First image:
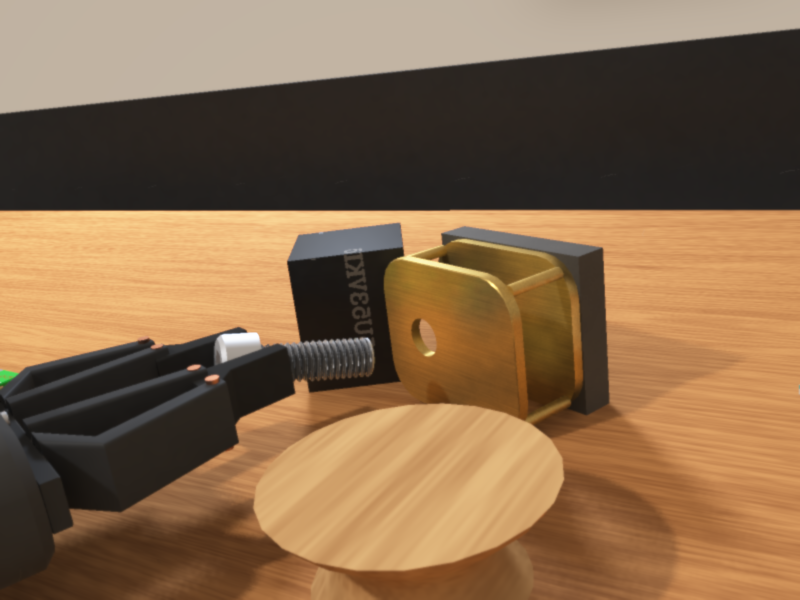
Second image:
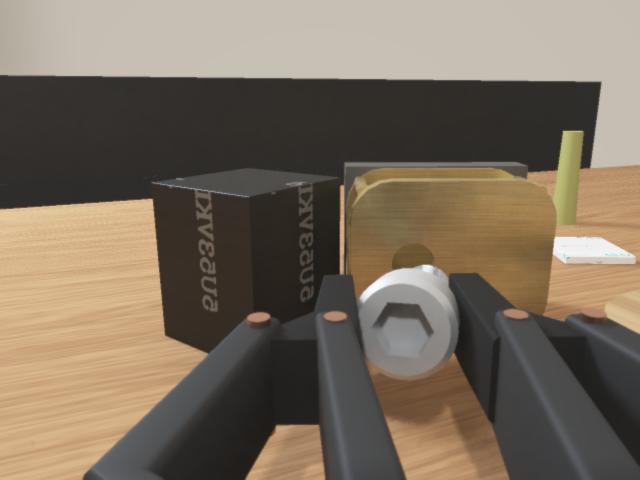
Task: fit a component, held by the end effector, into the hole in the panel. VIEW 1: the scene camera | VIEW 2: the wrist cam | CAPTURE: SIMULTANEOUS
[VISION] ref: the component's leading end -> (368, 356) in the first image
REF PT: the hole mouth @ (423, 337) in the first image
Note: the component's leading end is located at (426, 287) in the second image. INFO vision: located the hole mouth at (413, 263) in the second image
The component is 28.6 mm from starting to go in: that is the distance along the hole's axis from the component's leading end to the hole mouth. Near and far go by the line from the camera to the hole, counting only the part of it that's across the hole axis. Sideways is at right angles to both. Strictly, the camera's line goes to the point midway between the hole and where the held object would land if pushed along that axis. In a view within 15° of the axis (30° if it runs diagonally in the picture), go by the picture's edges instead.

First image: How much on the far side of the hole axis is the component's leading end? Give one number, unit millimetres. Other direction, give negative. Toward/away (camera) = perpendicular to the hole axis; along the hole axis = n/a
-0.3
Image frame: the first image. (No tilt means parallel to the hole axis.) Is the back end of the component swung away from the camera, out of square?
Yes
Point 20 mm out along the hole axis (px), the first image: (385, 352)
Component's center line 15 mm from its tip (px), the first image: (332, 359)
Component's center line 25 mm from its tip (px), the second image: (418, 301)
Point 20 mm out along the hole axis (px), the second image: (422, 281)
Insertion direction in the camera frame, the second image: [0.01, -0.26, 0.97]
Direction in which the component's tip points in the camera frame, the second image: [0.29, -0.07, 0.95]
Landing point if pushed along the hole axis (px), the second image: (413, 261)
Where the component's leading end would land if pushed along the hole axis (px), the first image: (423, 335)
